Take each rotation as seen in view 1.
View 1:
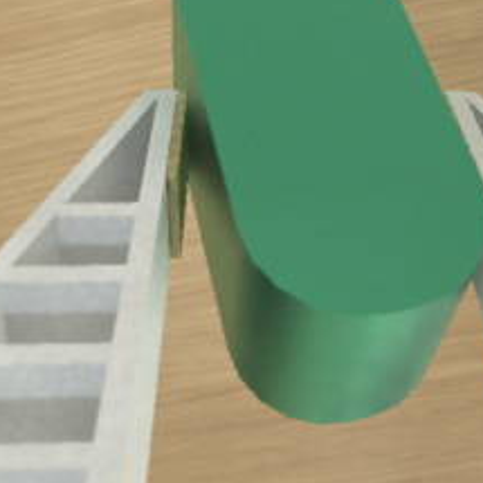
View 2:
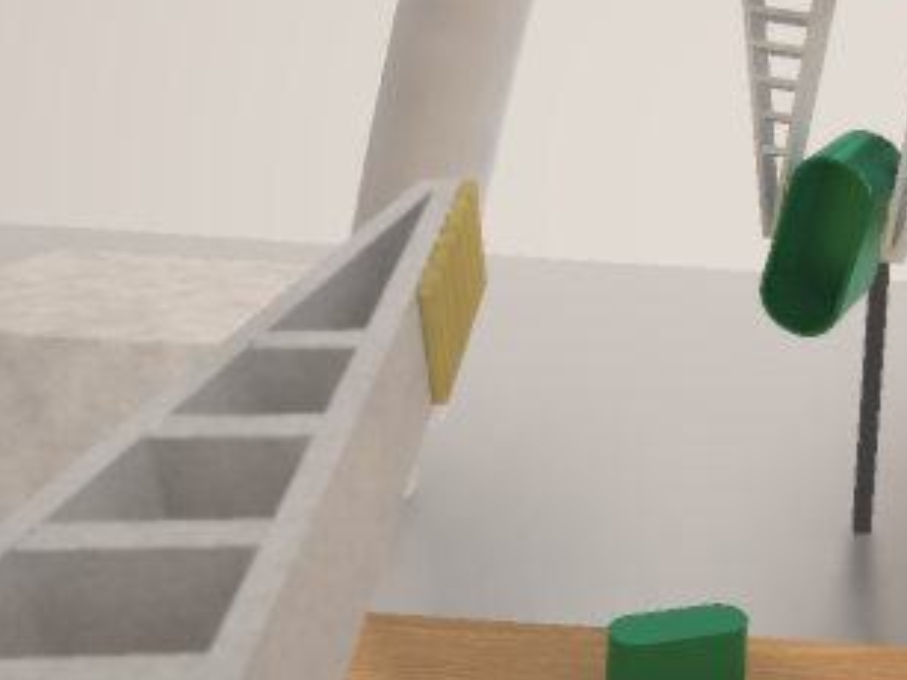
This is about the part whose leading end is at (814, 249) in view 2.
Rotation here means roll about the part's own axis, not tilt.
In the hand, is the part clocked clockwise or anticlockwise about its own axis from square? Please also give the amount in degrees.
13 degrees anticlockwise

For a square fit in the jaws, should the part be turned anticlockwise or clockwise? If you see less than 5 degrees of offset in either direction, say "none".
clockwise
